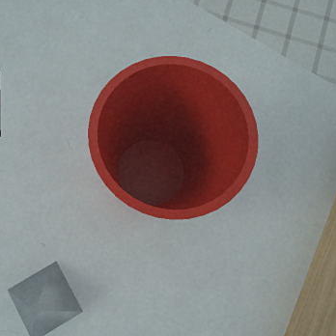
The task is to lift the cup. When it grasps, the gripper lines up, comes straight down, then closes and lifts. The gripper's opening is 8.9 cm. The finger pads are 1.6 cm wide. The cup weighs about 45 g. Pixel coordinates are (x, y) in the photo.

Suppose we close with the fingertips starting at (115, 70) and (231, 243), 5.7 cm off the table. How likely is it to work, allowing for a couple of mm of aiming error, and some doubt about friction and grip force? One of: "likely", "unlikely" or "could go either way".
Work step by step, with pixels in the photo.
Way in: clear.
The fingers overlap it by 2.4 cm from their tips.
Width at the pads: 6.2 cm
Once gripped, the pads press on it head-on.
Weight: about 45 g
Center of mass: (158, 158), 0.2 cm horizontally from the middle of where it's gripped
The pads can hold that.
Answer: likely
